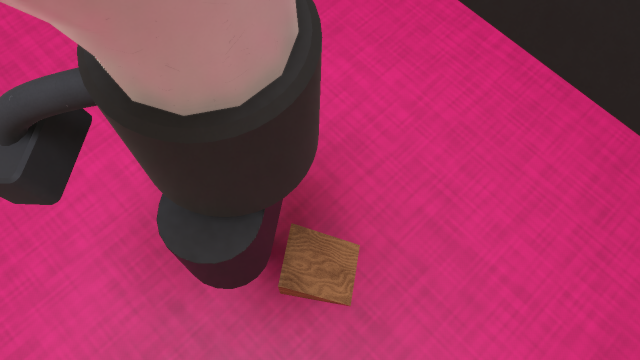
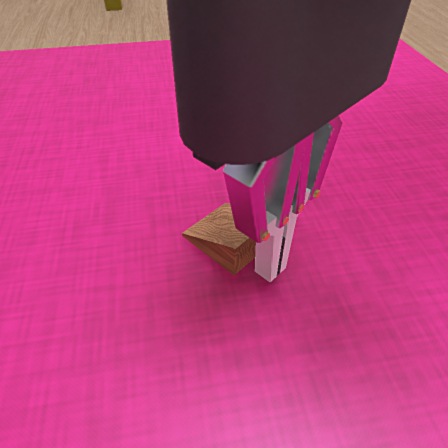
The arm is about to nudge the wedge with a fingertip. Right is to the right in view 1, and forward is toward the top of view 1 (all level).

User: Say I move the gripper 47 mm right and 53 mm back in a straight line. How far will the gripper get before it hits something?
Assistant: About 16 mm
